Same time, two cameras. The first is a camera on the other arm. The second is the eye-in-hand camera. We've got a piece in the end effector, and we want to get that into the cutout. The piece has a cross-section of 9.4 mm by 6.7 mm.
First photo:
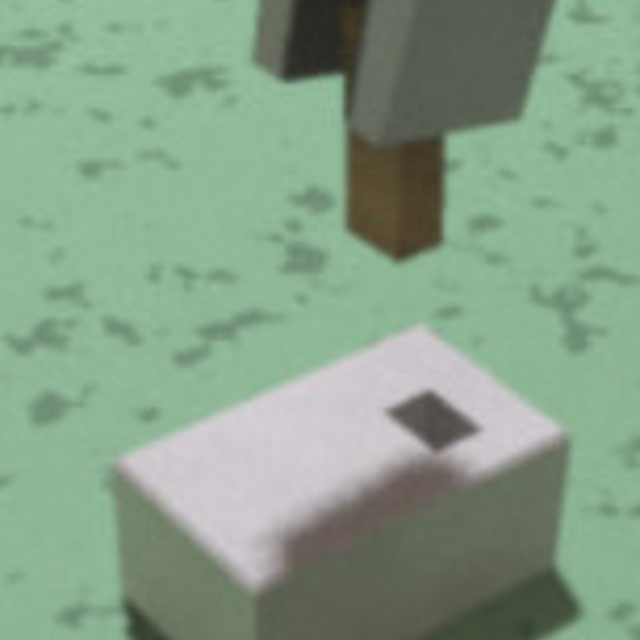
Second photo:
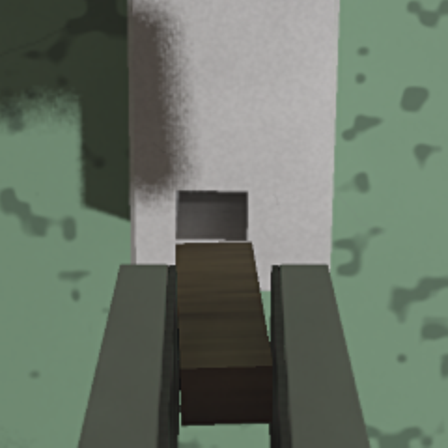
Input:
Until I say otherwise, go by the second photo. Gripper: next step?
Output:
Tilt the piece's rear end 3.3° left, pivoting on its leading end. Move the piece 7.3 mm farther from the camera. Then slide it straight in.

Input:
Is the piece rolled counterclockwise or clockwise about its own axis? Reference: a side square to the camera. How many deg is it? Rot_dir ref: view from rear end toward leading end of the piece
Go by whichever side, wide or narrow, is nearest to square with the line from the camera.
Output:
Clockwise, 5.2°
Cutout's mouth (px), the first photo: (433, 420)
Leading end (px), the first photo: (394, 237)
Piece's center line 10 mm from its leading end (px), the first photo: (394, 159)
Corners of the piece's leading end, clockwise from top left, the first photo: (345, 231), (390, 212), (443, 244), (398, 264)
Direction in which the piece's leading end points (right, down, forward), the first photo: [0.01, 0.76, 0.66]
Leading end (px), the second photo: (213, 267)
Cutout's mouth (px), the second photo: (211, 215)
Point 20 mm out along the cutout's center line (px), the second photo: (210, 282)
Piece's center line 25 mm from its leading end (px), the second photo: (225, 381)
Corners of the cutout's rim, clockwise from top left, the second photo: (175, 190), (248, 191), (247, 240), (175, 239)
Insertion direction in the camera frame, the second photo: [0.00, -0.27, 0.96]
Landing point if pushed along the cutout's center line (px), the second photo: (215, 169)
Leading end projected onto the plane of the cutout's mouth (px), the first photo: (385, 440)

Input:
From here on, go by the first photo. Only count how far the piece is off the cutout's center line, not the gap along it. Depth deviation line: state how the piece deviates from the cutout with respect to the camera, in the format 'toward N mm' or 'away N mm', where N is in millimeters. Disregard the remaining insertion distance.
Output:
toward 4.5 mm

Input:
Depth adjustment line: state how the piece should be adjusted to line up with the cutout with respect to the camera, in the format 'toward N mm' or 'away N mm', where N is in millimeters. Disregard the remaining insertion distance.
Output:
away 4.5 mm
